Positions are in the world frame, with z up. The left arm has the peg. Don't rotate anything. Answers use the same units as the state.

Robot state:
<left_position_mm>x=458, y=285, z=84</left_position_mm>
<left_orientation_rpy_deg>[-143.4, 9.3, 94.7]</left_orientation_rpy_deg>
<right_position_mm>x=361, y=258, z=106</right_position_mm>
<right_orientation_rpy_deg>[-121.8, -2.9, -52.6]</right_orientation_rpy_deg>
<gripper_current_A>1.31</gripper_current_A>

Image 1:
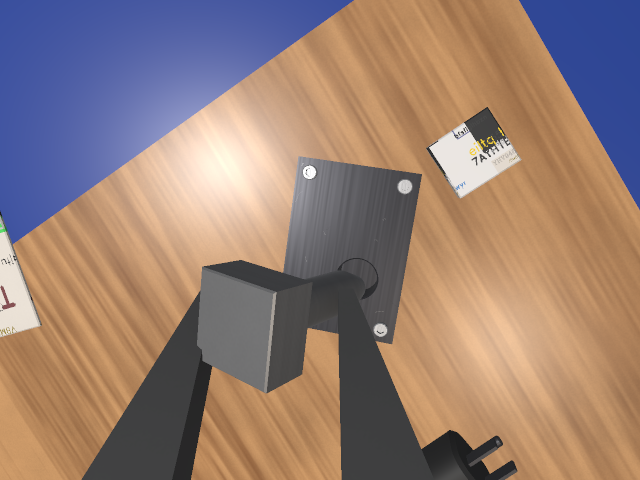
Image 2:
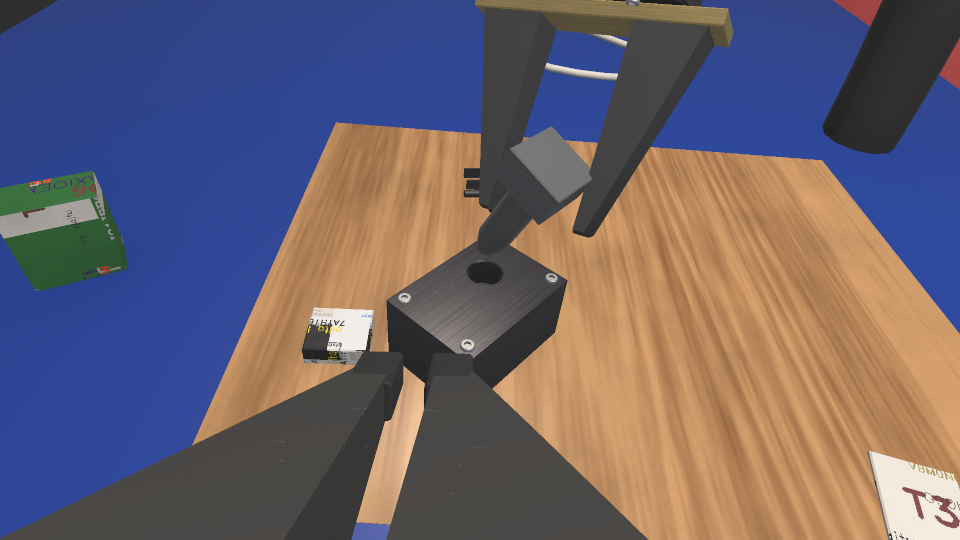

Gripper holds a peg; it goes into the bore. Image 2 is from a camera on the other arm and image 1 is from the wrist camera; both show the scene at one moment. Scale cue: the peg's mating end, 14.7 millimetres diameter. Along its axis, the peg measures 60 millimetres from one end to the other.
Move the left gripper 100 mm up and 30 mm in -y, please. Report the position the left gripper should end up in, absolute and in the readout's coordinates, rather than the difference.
x=458, y=255, z=184
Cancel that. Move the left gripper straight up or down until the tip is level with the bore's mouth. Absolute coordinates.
x=458, y=285, z=69
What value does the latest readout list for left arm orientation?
[-143.4, 9.3, 94.7]
